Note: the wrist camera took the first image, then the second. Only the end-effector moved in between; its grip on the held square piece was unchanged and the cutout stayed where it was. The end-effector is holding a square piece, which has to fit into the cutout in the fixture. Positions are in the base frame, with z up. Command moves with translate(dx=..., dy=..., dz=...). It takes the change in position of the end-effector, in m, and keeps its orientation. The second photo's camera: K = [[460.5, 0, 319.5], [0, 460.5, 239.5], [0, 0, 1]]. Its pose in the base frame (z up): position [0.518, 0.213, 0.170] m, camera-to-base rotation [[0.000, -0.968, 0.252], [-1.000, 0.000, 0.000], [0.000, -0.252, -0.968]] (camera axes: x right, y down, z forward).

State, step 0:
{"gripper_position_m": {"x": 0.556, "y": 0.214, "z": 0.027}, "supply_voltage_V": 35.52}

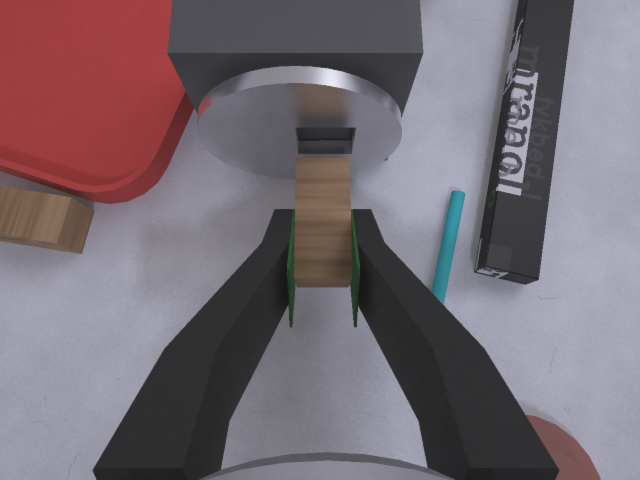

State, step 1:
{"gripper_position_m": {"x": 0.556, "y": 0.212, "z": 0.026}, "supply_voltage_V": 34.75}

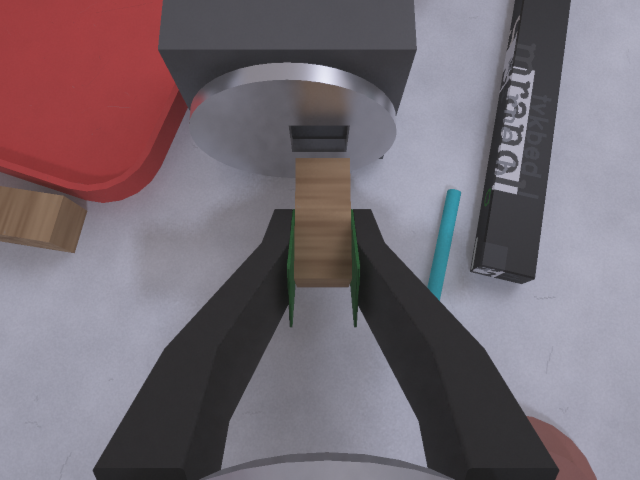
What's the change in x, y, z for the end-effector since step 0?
{"x": 0.000, "y": -0.002, "z": -0.001}
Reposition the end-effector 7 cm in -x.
translate(dx=-0.070, dy=0.000, dz=0.000)
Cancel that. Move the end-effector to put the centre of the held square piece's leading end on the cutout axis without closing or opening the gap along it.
translate(dx=0.000, dy=0.001, dz=0.006)
